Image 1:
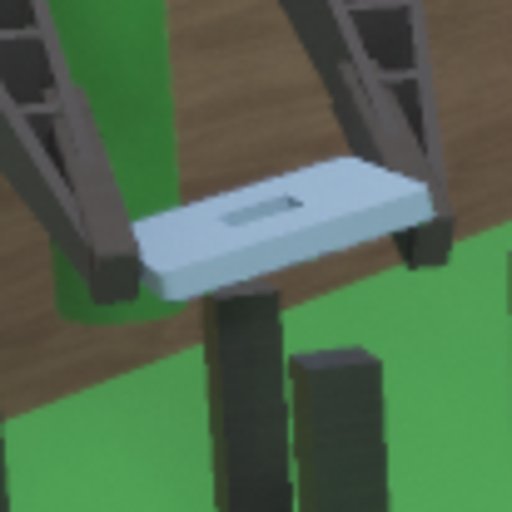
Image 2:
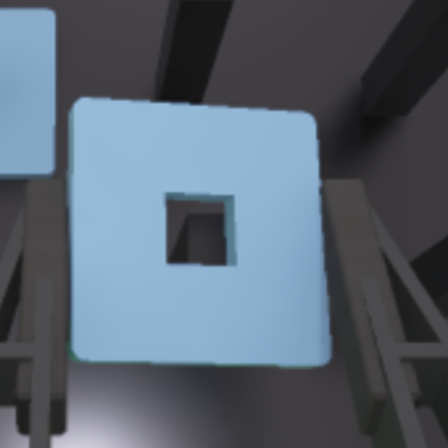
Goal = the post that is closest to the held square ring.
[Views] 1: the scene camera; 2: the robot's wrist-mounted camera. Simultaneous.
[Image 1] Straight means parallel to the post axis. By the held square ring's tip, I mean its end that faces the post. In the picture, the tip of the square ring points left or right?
right

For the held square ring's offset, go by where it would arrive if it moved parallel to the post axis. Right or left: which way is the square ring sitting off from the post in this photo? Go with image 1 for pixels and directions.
right

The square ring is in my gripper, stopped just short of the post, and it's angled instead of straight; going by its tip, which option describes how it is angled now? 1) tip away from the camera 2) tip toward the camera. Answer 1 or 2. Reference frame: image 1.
1

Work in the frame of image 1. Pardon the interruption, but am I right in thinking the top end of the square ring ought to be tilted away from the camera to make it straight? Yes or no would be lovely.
Yes

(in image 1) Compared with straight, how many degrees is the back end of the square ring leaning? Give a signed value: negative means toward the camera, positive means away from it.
-2°

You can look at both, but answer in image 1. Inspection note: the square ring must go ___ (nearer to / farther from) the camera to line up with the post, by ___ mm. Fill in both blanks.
Nearer to, 1.4 mm

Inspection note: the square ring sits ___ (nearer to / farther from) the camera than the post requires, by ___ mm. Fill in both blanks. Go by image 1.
Farther from, 1.4 mm
